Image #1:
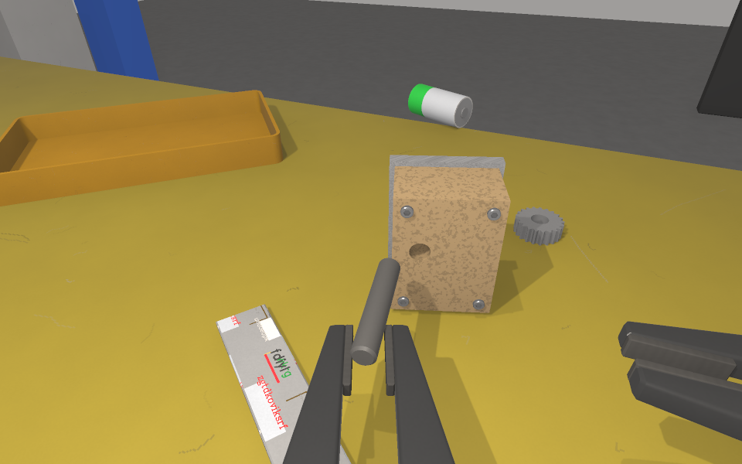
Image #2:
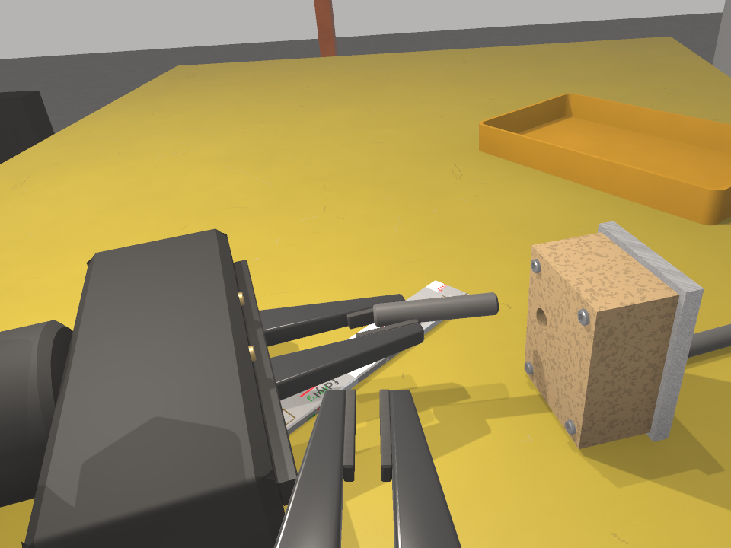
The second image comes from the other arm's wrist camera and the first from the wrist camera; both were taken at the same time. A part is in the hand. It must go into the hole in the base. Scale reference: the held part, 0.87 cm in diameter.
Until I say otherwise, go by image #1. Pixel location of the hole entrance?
x=419, y=252
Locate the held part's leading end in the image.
x=389, y=265
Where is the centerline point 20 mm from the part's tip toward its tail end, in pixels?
x=379, y=300
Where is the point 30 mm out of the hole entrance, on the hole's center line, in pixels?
x=421, y=302
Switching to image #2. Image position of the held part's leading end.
x=496, y=303
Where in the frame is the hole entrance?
x=541, y=320
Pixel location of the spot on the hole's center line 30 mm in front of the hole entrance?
x=463, y=336
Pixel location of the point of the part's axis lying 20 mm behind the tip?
x=443, y=308
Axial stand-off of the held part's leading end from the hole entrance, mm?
12.6 mm
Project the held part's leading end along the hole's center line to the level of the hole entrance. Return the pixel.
x=527, y=297
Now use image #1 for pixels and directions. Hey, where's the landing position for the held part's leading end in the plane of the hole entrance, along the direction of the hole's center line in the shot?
x=390, y=246
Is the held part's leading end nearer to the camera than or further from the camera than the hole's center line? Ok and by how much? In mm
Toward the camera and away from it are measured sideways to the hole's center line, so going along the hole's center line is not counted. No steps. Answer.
2.9 mm nearer
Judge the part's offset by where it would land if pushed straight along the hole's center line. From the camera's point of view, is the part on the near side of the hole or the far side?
The near side.
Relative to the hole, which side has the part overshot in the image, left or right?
Left
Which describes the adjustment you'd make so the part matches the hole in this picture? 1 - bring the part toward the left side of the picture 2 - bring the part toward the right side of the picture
2
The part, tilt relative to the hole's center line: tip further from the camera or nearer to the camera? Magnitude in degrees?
1° further
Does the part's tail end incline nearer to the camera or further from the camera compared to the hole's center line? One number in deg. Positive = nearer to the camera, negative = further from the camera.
1
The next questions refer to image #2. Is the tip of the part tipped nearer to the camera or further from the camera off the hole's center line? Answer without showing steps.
Nearer
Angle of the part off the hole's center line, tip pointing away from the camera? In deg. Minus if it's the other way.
-6
